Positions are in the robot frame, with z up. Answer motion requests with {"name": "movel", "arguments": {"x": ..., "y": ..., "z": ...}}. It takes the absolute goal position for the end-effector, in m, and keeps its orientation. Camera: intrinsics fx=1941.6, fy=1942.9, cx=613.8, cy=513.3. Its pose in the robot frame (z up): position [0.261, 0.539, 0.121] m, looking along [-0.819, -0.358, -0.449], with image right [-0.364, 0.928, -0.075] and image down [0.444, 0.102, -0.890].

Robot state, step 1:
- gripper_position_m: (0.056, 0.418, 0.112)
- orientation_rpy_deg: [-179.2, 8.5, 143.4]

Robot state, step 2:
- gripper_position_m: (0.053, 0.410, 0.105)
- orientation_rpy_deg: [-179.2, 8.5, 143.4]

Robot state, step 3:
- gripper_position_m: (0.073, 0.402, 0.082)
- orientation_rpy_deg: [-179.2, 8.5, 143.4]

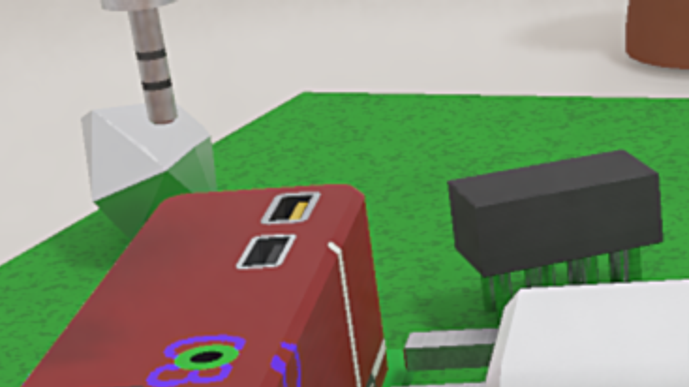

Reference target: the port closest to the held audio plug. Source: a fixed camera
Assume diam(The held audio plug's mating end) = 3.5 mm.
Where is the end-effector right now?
(0.073, 0.402, 0.082)
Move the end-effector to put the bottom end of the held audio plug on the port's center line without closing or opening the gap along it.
{"name": "movel", "arguments": {"x": 0.073, "y": 0.402, "z": 0.082}}
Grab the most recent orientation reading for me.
[-179.2, 8.5, 143.4]
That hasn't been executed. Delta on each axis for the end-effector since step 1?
(0.017, -0.016, -0.030)
